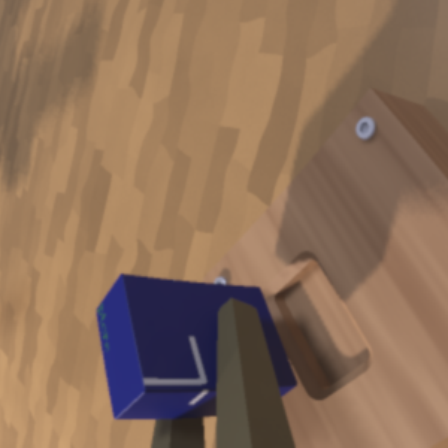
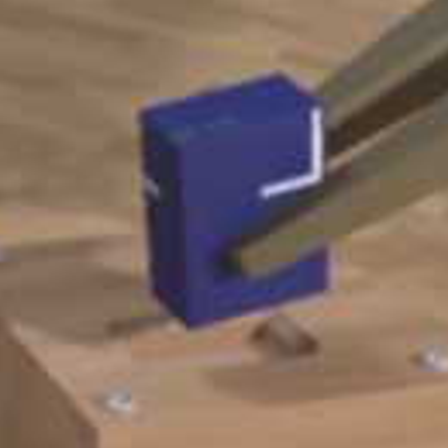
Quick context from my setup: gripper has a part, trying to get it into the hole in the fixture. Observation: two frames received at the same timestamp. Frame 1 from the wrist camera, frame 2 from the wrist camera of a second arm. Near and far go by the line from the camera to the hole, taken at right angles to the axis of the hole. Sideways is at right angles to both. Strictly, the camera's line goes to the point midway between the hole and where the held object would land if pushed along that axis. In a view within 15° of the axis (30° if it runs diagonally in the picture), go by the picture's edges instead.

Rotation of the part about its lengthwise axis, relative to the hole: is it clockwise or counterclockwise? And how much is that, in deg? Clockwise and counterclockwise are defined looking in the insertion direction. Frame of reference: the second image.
Counterclockwise, 1°

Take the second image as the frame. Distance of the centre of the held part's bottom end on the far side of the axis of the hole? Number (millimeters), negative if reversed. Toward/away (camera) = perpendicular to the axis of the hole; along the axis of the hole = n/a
-5.1

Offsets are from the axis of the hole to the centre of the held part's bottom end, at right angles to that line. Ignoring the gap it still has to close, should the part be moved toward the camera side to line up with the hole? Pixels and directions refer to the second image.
No

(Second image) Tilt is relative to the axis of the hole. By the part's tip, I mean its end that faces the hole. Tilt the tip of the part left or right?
Left

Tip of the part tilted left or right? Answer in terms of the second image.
Right

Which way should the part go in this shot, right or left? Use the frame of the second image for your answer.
It should go left.

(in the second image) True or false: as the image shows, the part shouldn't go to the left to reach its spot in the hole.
False

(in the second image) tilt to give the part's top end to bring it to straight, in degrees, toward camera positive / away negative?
-7°
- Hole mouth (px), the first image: [312, 326]
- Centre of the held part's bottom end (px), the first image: [259, 349]
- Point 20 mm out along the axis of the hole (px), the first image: [234, 338]
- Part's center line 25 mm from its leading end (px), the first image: [135, 347]
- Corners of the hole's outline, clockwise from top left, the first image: [265, 297], [307, 257], [366, 358], [315, 393]
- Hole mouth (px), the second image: [212, 336]
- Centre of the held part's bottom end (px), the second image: [239, 291]
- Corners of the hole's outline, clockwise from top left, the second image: [117, 325], [264, 307], [309, 347], [157, 368]
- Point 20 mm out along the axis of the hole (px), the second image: [223, 206]
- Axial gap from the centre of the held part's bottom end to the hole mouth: 9.5 mm
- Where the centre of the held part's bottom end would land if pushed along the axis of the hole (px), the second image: [233, 353]
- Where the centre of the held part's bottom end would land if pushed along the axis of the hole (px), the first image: [294, 343]
